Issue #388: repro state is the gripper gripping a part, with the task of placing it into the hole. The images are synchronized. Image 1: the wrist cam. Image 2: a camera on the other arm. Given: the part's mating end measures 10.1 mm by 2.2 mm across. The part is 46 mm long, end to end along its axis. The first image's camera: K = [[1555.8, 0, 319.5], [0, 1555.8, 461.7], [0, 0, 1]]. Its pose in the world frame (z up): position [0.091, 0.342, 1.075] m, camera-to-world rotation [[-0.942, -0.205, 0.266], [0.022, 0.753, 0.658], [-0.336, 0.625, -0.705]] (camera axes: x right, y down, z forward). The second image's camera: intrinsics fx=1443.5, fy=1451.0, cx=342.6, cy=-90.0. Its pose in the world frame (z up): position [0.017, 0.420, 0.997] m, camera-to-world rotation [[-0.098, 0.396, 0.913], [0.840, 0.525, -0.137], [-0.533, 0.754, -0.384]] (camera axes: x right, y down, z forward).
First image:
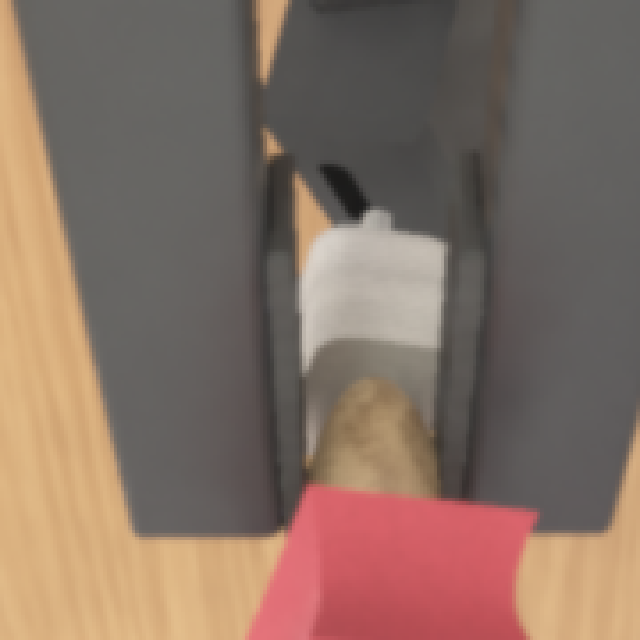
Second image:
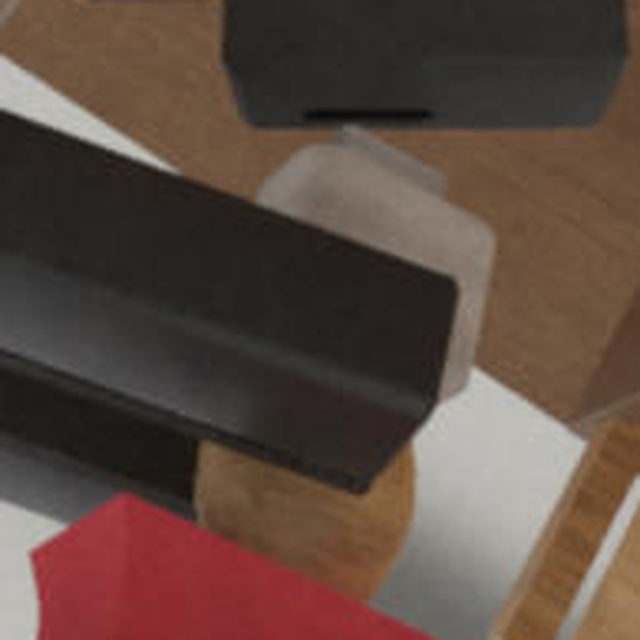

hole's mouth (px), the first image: (348, 194)
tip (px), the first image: (365, 246)
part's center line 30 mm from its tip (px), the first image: (372, 541)
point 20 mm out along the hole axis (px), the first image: (293, 405)
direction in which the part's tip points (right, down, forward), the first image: [0.00, -0.83, 0.56]
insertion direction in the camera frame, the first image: [0.24, -0.94, 0.26]
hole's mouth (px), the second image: (367, 115)
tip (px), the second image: (392, 156)
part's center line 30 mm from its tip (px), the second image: (292, 538)
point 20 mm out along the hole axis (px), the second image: (367, 374)
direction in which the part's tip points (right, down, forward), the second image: [0.24, -0.70, 0.68]
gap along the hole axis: 0.4 cm
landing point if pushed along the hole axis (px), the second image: (392, 107)
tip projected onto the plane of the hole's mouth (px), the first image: (375, 206)
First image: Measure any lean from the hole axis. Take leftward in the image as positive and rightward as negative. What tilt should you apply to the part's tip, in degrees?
-12°
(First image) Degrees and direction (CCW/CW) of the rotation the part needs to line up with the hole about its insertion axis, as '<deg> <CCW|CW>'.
30 CCW
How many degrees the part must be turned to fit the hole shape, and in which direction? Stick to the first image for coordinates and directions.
30° counterclockwise
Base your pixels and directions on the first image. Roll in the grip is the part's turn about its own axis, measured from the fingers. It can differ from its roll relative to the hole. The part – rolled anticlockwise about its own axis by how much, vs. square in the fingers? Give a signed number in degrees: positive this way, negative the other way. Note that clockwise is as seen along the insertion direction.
-14
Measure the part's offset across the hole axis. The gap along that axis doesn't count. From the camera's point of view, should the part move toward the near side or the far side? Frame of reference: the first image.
Toward the near side.
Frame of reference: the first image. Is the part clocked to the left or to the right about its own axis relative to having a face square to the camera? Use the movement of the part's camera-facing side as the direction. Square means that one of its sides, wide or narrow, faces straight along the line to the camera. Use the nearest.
right
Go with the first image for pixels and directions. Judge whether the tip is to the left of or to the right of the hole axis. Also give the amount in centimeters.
right, 0.3 cm
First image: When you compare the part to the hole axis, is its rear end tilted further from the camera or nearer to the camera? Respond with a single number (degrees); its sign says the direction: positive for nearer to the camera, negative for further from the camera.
+20
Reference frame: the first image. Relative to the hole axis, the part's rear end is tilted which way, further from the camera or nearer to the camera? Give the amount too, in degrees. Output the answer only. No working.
nearer, 20°
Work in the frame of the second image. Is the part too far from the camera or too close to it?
Too close to the camera, by 2 mm.
